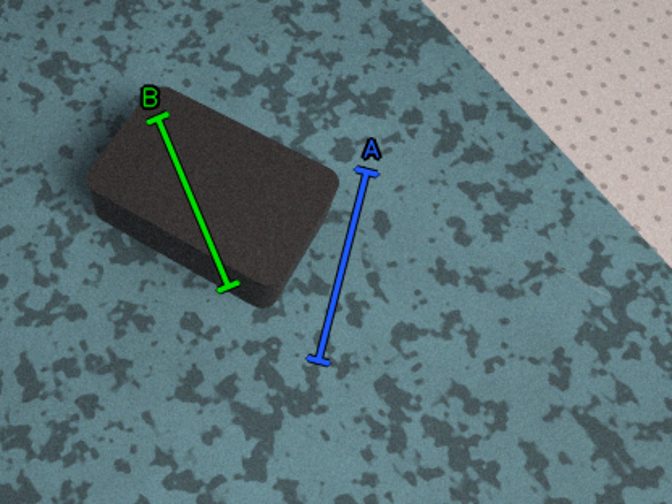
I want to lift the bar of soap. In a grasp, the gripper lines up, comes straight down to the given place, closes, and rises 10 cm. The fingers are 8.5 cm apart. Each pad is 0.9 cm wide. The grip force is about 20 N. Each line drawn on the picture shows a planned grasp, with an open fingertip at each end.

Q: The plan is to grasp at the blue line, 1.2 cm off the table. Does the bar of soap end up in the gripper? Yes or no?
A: No
